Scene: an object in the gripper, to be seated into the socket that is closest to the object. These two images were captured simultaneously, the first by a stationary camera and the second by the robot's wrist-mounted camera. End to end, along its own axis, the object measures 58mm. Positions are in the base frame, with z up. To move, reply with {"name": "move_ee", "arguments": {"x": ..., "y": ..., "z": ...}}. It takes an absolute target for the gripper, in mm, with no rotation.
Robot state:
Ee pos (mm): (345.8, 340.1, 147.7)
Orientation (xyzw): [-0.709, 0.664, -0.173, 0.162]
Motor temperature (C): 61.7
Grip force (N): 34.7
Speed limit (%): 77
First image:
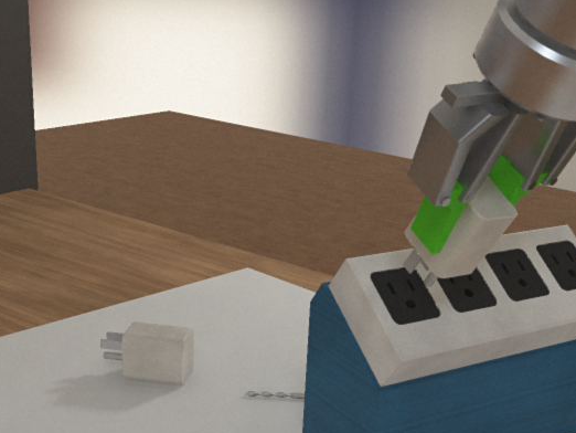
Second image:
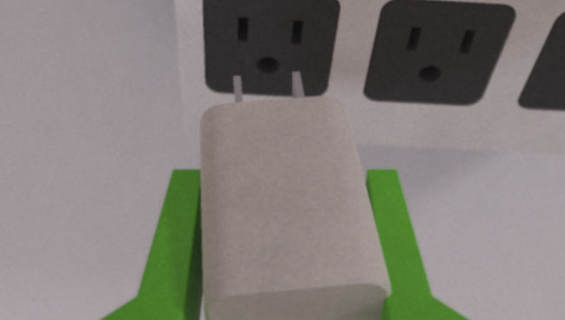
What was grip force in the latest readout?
34.7 N
